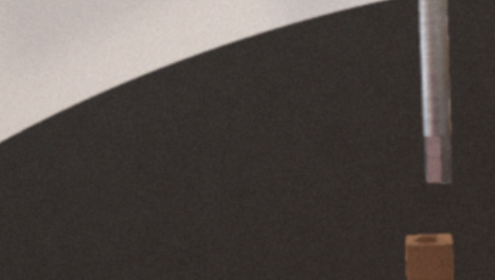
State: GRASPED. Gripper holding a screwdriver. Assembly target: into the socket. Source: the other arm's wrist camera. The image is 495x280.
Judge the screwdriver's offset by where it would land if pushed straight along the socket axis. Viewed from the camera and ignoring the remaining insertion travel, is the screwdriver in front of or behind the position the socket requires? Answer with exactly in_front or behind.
behind
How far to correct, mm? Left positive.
2.5 mm
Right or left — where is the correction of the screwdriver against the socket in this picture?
Left
